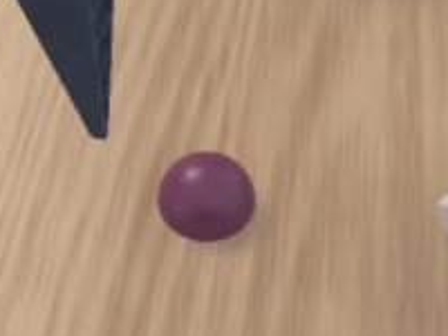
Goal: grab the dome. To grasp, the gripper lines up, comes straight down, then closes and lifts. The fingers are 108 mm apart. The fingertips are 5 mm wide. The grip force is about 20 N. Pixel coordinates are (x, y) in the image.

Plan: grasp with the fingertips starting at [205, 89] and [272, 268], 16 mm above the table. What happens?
It slips out as the fingers close.
